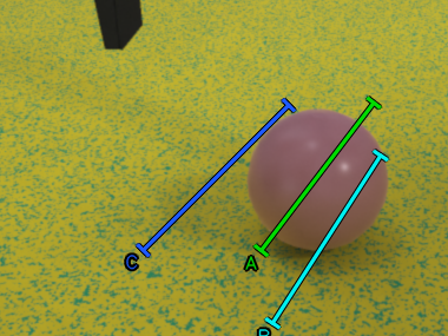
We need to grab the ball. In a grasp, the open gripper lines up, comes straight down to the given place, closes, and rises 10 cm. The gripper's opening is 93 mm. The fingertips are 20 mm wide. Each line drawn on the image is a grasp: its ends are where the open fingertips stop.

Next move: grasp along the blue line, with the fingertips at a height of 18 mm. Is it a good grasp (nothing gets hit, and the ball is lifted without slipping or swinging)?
No
